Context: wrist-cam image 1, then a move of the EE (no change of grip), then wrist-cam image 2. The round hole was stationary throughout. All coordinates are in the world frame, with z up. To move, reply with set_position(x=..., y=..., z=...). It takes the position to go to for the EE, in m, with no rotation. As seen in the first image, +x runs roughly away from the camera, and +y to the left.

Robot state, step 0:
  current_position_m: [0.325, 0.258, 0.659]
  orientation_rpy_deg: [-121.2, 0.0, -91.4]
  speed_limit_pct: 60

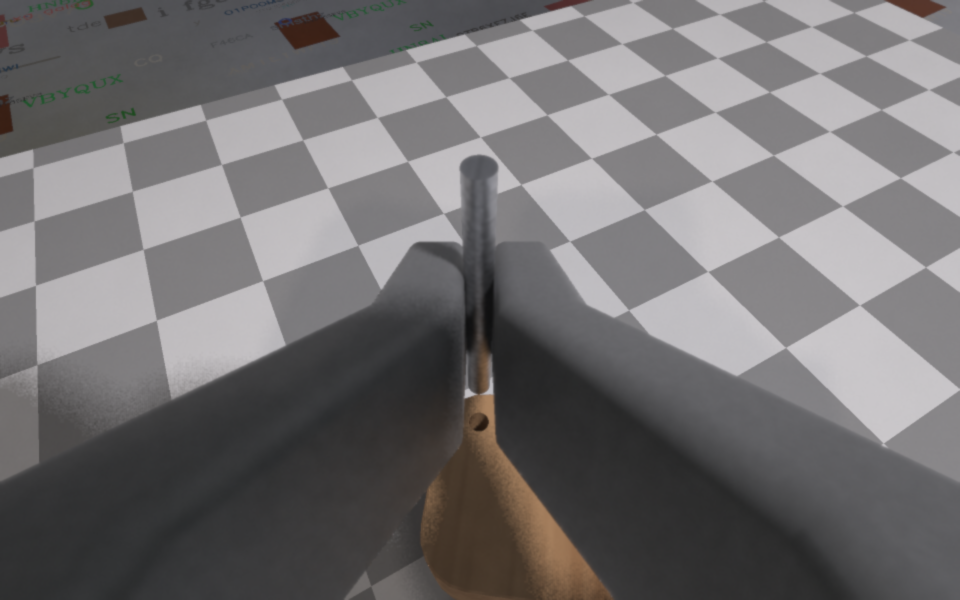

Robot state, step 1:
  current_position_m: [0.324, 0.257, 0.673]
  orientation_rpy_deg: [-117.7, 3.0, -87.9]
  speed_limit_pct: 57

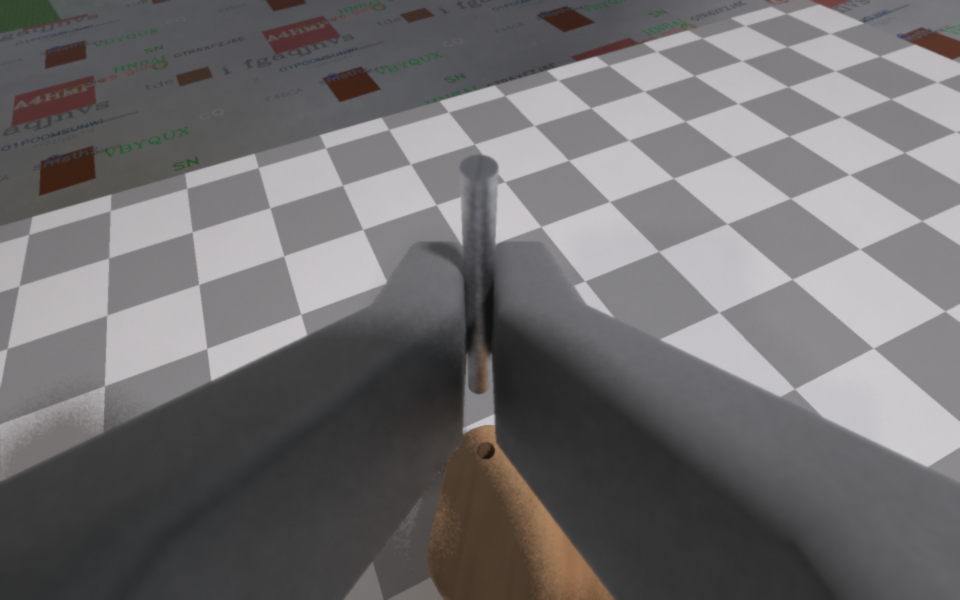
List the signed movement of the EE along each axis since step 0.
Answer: [-0.001, -0.001, 0.014]
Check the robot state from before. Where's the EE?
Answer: [0.324, 0.257, 0.673]
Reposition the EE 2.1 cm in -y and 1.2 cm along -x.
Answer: set_position(x=0.312, y=0.236, z=0.673)
